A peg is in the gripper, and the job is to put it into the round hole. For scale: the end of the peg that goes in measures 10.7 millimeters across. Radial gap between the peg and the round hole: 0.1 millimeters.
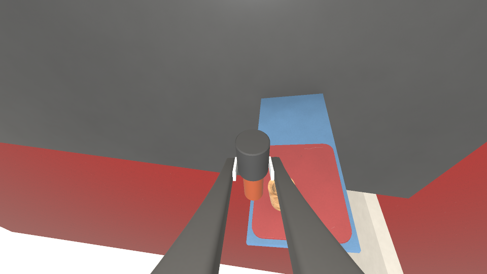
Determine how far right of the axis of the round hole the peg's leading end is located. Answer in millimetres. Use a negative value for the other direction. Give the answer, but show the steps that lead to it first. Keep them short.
Tip at (253, 191), round hole at (281, 186)
Gap along the axis ≈ 3.5 mm
Pushed straight in, it lands at (254, 194)
Its miss has a component of 28.0 px left
Scale that way ≈ 1.7 px/mm
Offset = 28.0 / 1.7 = 16.5 mm
=> -16.5
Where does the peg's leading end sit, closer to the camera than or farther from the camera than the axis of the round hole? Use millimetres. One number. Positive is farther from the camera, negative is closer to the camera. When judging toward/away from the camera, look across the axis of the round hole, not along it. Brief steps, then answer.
Tip at (253, 191), round hole at (281, 186)
Gap along the axis ≈ 3.5 mm
Pushed straight in, it lands at (254, 194)
Its miss has a component of 3.4 px closer to the camera
Scale that way ≈ 1.53 px/mm
Offset = 3.4 / 1.53 = 2.2 mm
=> -2.2
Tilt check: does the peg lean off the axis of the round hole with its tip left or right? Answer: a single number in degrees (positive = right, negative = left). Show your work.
Tip at (253, 191)
30 mm back along its center line: (252, 161)
If it were straight, that would be at (243, 160)
The difference has a component of 8.7 px right
At about 2.11 px/mm, that's 8.7 / 2.11 = 4.1 mm
Its rear end leans asin(4.1 / 30) = 8° that way, so its tip points left
=> -8
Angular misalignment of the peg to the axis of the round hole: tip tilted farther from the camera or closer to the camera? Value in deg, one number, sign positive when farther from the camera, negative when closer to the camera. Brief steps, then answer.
Tip at (253, 191)
30 mm back along its center line: (252, 161)
If it were straight, that would be at (243, 160)
The difference has a component of 2.3 px closer to the camera
At about 1.66 px/mm, that's 2.3 / 1.66 = 1.4 mm
Its rear end leans asin(1.4 / 30) = 3° that way, so its tip points farther from the camera
=> 3
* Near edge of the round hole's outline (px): (283, 194)
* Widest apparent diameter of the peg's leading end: 19 px
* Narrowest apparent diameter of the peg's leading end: 17 px
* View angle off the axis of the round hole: 31°
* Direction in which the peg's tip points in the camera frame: [0.04, 0.68, 0.73]
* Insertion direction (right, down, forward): [0.19, 0.70, 0.69]
